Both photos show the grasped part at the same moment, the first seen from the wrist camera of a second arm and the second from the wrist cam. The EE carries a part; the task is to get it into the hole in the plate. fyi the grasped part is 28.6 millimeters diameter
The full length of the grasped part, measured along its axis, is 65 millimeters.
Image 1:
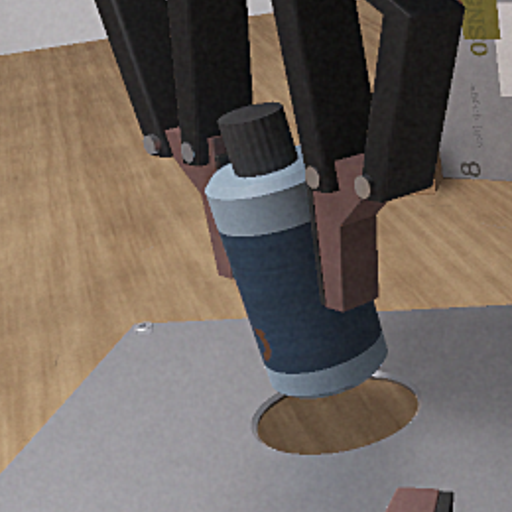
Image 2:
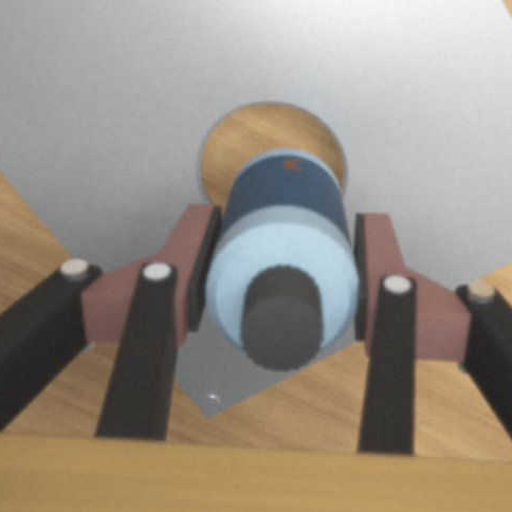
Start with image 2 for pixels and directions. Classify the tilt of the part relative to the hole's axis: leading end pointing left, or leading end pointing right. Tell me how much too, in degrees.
Left, 3 deg

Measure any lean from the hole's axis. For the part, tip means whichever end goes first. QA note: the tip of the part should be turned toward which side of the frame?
Right

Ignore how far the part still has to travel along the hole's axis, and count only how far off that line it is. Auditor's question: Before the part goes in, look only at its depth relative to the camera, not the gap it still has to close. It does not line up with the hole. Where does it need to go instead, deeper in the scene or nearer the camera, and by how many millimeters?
Nearer the camera, 2.9 mm

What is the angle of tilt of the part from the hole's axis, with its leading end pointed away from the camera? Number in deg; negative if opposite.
+6

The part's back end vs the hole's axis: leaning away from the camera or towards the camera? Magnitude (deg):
Towards, 6 deg

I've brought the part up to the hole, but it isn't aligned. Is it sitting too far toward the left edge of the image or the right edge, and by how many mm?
The right edge, 4.8 mm

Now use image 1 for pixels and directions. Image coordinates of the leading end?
(331, 371)

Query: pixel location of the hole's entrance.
(337, 409)

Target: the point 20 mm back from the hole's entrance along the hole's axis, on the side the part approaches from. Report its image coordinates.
(323, 334)

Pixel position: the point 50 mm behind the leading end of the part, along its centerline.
(270, 176)

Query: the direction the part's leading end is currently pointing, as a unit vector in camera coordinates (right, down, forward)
[0.19, 0.87, 0.45]

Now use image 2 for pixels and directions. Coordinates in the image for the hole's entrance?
(271, 173)

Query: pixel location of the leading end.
(285, 199)

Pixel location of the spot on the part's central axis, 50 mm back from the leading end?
(283, 292)

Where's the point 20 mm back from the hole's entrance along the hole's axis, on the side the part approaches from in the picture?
(263, 207)

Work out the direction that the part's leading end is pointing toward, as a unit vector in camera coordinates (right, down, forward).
[-0.03, -0.24, 0.97]

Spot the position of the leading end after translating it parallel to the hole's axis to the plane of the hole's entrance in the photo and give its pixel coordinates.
(287, 187)

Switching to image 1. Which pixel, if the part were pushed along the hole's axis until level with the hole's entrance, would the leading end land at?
(336, 399)

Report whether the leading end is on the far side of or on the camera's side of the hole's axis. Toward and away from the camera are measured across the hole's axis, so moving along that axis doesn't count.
Far side

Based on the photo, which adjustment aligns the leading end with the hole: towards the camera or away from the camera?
Towards
